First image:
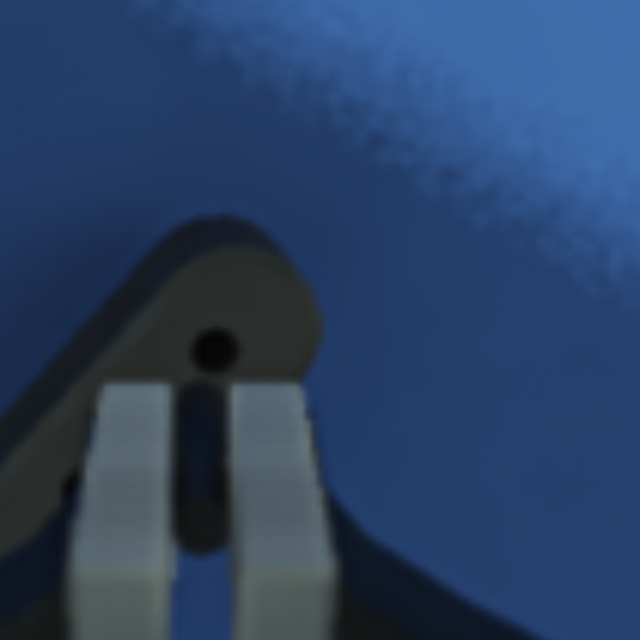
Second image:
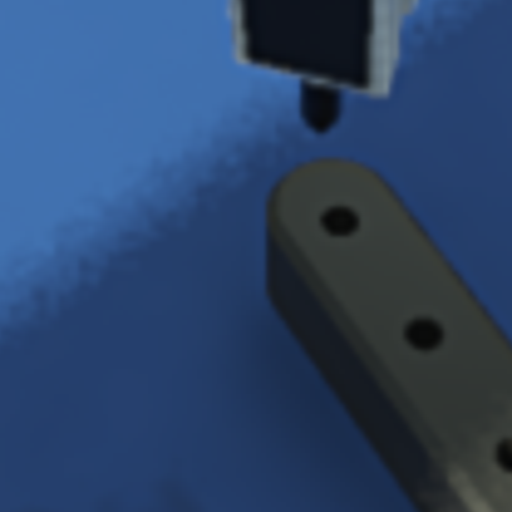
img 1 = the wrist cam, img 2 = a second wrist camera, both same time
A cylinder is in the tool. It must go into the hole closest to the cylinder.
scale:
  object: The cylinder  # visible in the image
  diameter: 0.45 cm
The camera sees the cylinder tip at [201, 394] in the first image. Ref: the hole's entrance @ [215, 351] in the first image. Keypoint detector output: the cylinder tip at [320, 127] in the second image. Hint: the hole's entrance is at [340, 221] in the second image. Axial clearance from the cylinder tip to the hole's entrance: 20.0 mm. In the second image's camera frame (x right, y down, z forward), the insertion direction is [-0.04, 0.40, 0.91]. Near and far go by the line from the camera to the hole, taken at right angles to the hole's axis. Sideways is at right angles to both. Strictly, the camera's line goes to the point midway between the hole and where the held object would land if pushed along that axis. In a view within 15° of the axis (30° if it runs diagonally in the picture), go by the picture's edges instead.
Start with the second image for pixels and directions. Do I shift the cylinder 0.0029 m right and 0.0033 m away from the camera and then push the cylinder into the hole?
Not yet. Swing the cylinder's rear end 7° away from the camera, pivoting on its tip. Then make that move, and guide it straight in.
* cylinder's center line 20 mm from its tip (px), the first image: [201, 473]
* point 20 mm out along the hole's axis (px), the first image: [245, 415]
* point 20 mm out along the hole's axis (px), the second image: [348, 106]
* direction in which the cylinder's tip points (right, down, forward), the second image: [0.00, 0.29, 0.96]
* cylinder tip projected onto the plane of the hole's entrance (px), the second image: [315, 241]
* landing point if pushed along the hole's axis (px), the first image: [175, 332]
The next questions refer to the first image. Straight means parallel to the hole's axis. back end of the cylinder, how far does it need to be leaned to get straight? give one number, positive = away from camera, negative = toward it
+3°
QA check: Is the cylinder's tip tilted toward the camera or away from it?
The tip is tilted 3° away from the camera.
